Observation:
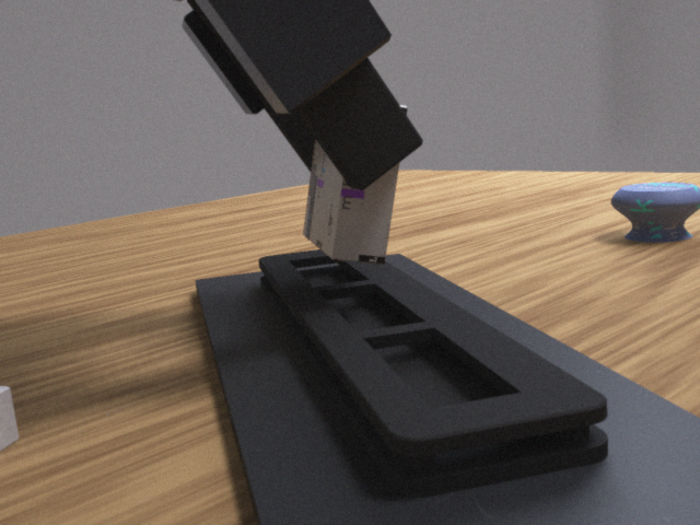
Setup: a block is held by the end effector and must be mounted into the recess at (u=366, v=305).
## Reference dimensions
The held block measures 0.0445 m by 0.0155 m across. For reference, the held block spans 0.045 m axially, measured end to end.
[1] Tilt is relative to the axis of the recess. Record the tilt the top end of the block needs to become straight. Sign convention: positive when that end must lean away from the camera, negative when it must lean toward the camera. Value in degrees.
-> -2.5°

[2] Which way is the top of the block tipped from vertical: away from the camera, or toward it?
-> away

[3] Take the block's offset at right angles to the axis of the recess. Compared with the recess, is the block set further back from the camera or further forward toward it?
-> Further back

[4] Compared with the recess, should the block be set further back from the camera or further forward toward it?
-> Further forward

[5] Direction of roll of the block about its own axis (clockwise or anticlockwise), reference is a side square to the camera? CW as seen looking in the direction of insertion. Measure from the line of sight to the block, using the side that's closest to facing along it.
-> Anticlockwise

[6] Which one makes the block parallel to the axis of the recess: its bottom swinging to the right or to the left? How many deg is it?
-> Right, 12.6°

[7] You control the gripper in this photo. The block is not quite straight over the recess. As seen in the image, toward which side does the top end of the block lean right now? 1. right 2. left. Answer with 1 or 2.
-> 1
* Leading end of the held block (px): (340,249)
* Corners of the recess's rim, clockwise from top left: (317,291), (375,283), (426,321), (356,331)
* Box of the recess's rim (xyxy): [317, 283, 426, 331]
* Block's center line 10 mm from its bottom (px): (344,217)
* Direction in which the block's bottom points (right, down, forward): [-0.14, 0.98, 0.15]
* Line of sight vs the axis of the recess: 75.3°
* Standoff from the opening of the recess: 10.7 mm
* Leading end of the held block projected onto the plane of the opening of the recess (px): (343,283)
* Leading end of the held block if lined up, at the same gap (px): (363,266)
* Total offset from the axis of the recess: 29.5 mm
